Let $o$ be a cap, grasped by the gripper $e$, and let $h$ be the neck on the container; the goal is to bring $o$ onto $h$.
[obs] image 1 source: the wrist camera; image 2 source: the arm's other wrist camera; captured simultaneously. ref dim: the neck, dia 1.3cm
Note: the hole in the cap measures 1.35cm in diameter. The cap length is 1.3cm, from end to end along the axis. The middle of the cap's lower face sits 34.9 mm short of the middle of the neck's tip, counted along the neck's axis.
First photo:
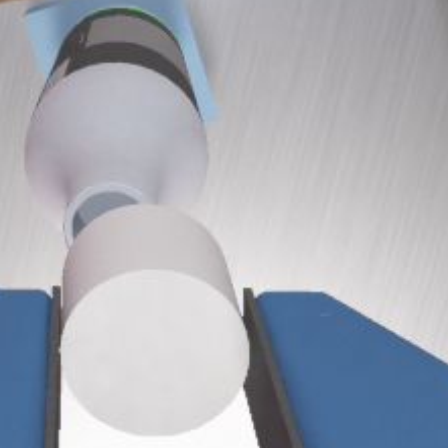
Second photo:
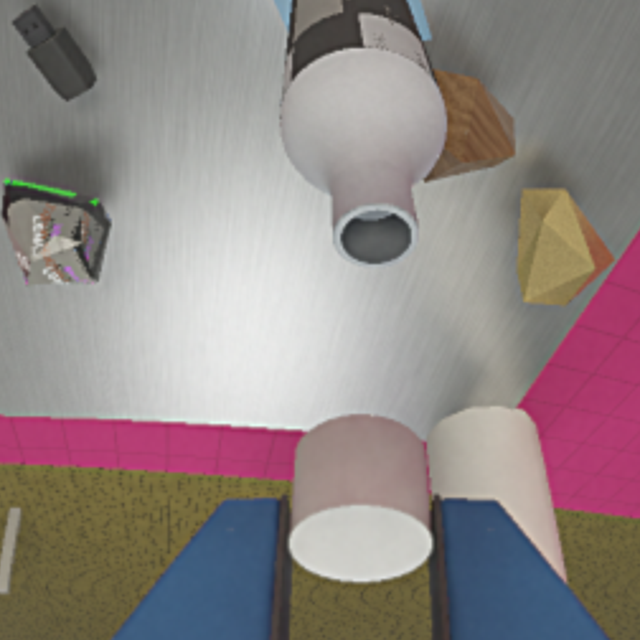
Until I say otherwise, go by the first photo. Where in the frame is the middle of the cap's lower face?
(144, 278)

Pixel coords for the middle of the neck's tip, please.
(111, 229)

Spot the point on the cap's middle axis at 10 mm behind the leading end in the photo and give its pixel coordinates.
(151, 333)

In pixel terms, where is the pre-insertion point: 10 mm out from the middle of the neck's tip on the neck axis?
(109, 256)

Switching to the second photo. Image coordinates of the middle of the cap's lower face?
(360, 456)

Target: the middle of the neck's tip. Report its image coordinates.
(376, 237)

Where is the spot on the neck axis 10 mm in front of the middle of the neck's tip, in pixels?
(380, 280)

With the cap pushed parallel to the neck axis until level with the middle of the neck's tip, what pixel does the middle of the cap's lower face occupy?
(349, 273)

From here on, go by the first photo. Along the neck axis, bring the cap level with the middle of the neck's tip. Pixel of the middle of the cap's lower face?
(141, 178)

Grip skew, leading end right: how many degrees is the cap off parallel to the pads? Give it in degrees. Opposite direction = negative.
0

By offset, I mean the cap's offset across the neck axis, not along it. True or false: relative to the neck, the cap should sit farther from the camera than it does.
True

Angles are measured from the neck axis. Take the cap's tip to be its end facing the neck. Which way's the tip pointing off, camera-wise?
Toward the camera.

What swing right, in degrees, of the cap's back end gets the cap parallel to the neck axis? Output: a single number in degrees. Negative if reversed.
-3

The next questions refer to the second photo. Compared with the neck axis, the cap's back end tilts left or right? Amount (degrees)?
Left, 2°

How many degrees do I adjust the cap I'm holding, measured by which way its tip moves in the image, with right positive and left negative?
-2°
